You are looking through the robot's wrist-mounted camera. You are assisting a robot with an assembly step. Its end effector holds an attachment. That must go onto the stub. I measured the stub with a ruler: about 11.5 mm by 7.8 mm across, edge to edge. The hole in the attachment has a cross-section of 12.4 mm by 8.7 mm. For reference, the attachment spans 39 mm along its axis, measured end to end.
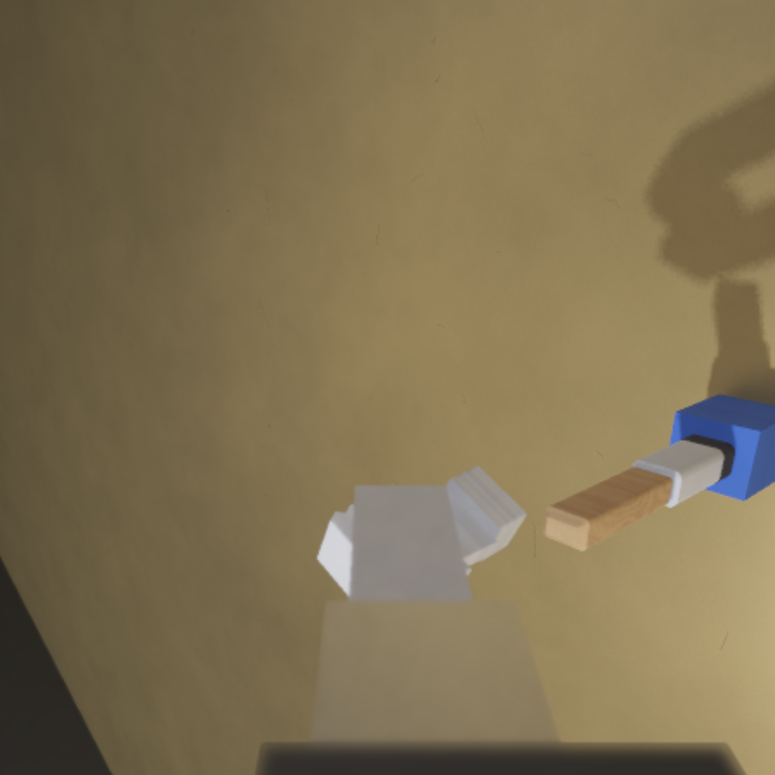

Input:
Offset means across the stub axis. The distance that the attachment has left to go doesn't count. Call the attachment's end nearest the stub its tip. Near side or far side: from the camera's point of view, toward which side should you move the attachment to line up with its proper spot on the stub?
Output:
Near side
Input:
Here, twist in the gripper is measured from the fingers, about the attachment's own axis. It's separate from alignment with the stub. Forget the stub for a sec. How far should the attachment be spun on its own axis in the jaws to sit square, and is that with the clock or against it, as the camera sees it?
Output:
28 degrees against the clock
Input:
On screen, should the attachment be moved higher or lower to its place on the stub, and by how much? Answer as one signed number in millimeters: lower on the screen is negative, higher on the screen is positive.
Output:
-11.3 mm
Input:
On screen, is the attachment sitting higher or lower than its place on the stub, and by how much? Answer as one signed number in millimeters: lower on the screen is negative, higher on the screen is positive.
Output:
+11.3 mm
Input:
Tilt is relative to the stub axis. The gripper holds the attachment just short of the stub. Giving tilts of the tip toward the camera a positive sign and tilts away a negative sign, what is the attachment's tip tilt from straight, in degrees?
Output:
+3°
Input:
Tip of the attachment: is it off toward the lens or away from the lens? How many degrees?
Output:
Toward the lens, 3°
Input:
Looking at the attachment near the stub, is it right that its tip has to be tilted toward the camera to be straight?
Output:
No
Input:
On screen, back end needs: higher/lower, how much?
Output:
Higher, 4°
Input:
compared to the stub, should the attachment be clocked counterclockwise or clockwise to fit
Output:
counterclockwise
